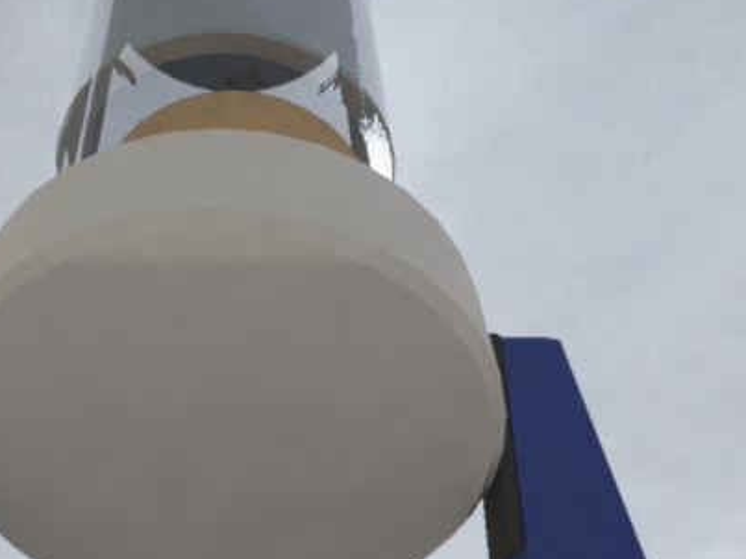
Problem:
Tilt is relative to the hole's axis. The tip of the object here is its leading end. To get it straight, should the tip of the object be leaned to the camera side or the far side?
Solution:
Lean it 8° to the camera side.
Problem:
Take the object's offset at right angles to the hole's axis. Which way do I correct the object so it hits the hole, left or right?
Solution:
left
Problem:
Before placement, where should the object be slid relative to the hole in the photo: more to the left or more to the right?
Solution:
It should be slid more to the left.
